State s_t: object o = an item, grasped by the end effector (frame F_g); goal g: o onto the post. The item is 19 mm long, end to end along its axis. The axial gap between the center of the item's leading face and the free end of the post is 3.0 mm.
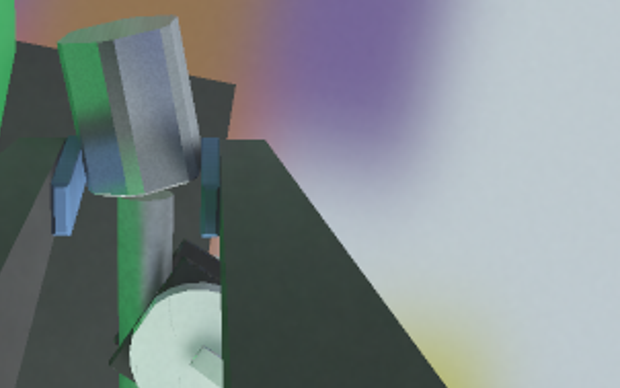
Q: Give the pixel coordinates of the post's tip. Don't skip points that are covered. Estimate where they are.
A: (145, 194)

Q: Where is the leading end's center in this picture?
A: (147, 178)

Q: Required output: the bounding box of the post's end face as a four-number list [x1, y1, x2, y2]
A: [117, 188, 172, 200]

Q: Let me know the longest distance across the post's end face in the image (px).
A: 55 px

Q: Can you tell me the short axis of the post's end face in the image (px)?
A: 13 px

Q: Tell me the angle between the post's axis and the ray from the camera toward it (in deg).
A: 77°

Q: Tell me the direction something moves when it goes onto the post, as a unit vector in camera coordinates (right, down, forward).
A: [-0.02, 0.97, 0.23]

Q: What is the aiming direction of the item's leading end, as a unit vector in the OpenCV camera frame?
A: [0.17, 0.94, 0.30]

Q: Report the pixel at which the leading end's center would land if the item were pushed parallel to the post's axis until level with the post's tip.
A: (147, 201)

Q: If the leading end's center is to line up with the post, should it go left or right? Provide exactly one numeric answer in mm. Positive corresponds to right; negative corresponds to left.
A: -0.3

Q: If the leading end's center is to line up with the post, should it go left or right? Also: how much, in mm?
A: left, 0.3 mm

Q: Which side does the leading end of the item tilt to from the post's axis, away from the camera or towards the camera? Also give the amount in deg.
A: away, 3°

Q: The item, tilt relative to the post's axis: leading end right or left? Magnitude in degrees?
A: right, 11°

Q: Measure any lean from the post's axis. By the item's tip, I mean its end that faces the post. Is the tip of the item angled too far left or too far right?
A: Too far right

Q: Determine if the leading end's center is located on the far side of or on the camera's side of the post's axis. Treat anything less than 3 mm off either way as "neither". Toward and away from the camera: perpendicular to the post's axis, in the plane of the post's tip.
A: camera's side

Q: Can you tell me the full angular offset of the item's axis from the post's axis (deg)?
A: 11°
